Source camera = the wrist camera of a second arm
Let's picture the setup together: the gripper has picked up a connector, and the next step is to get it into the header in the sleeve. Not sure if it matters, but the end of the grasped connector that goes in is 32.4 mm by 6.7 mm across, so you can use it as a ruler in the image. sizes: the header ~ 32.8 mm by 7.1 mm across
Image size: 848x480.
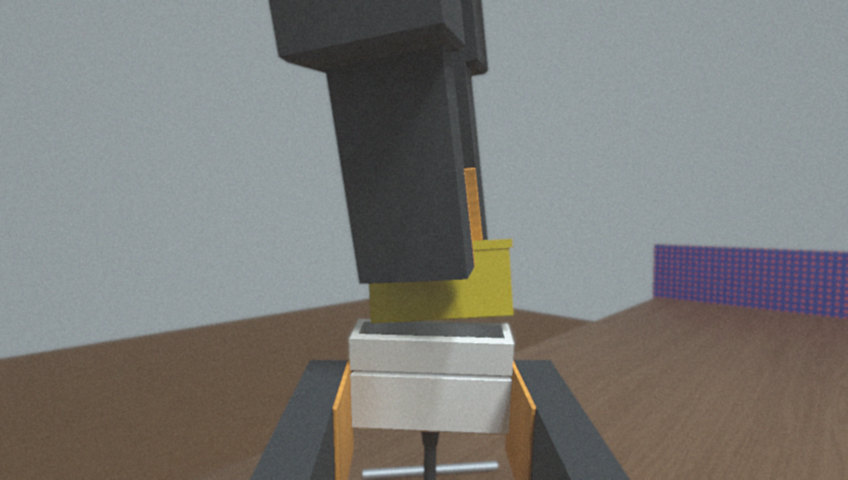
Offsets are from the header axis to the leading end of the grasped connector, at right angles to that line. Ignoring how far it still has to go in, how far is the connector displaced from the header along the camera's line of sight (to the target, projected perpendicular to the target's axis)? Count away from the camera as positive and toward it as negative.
+2 mm
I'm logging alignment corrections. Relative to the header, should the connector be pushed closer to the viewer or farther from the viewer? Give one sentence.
It should be pushed closer to the viewer.
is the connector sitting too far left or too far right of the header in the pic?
too far right
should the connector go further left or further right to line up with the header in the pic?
further left
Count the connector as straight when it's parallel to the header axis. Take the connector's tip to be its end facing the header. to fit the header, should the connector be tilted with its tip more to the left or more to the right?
left
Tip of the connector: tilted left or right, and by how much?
Right by 4°
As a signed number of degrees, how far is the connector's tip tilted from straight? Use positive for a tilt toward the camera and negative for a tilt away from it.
+14°
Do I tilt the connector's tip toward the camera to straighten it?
No.
